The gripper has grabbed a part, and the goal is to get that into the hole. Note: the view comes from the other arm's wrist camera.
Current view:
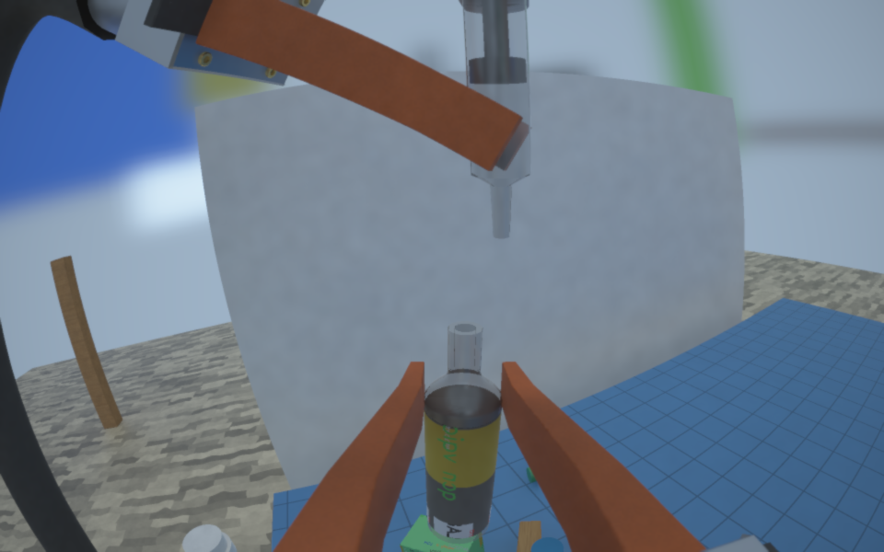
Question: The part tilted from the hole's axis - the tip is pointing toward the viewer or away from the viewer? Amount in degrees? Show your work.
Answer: Tip at (501, 236)
50 mm back along its center line: (496, 51)
If it were straight, that would be at (505, 56)
The difference has a component of 6.7 px toward the viewer
At about 0.99 px/mm, that's 6.7 / 0.99 = 6.8 mm
Its back end leans asin(6.8 / 50) = 8° that way, so its tip points away from the viewer
=> away, 8°
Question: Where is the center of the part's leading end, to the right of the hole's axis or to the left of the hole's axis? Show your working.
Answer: Tip at (501, 236), hole at (465, 327)
Gap along the axis ≈ 29.9 mm
Pushed straight in, it lands at (496, 335)
Its miss has a component of 31.2 px to the right
Scale that way ≈ 3.29 px/mm
Offset = 31.2 / 3.29 = 9.5 mm
=> right
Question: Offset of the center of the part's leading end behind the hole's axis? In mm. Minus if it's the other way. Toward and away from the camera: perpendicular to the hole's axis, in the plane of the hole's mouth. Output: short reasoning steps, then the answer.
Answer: Tip at (501, 236), hole at (465, 327)
Gap along the axis ≈ 29.9 mm
Pushed straight in, it lands at (496, 335)
Its miss has a component of 6.0 px toward the viewer
Scale that way ≈ 1.33 px/mm
Offset = 6.0 / 1.33 = 4.5 mm
=> -4.5
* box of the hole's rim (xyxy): [454, 323, 476, 332]
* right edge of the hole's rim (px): (476, 328)
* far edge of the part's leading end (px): (501, 233)
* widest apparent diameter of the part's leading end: 17 px
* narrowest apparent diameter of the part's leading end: 5 px
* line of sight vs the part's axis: 72°
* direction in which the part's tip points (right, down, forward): [0.05, 0.90, 0.43]
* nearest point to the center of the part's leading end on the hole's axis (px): (467, 232)
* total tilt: 8°
